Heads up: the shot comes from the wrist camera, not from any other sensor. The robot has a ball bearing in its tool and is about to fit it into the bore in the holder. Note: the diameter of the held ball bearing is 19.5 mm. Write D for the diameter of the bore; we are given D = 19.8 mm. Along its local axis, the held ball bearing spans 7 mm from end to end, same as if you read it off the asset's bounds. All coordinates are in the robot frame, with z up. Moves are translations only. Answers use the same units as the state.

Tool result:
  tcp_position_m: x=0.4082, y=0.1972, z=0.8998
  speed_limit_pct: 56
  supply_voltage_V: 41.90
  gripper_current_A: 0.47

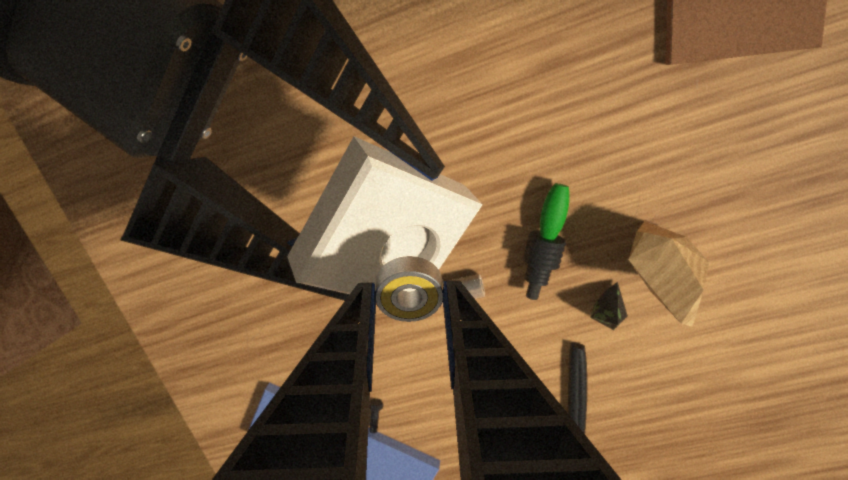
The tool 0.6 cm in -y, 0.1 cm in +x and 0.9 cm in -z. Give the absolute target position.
x=0.4092, y=0.1912, z=0.8908
